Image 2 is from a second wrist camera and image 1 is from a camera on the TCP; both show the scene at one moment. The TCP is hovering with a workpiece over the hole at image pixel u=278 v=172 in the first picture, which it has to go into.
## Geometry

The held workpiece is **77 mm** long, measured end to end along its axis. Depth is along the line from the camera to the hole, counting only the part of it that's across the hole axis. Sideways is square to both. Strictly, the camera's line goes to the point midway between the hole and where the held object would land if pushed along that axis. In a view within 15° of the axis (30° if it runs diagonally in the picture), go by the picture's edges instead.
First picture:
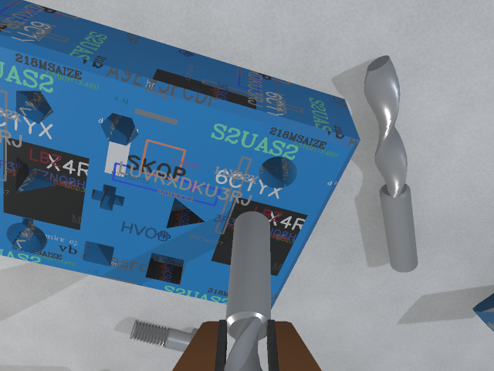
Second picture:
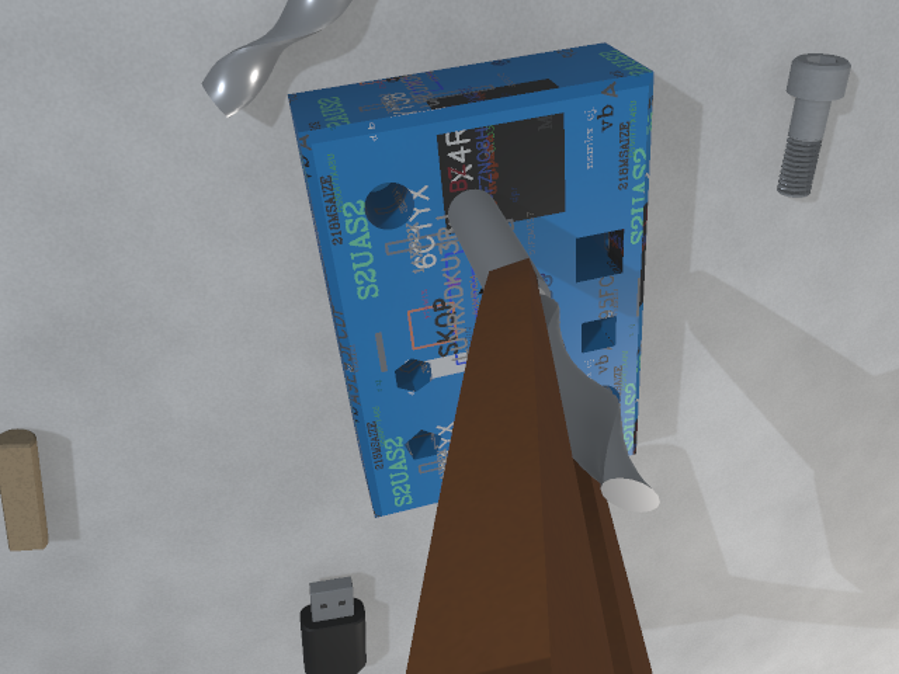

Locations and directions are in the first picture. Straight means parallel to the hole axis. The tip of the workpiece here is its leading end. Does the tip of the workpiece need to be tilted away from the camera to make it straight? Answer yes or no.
no

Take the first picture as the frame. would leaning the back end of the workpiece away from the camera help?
yes

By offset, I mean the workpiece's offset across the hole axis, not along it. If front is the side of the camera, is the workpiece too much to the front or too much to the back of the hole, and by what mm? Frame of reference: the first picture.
Too much to the back, 13.2 mm.

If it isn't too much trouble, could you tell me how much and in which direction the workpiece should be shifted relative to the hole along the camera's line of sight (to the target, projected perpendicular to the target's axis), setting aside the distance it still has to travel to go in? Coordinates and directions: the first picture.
13.2 mm toward the camera

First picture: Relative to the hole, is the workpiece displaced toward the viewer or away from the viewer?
Away from the viewer

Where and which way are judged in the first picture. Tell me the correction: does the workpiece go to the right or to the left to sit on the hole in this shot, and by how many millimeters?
To the right, 7.1 millimeters
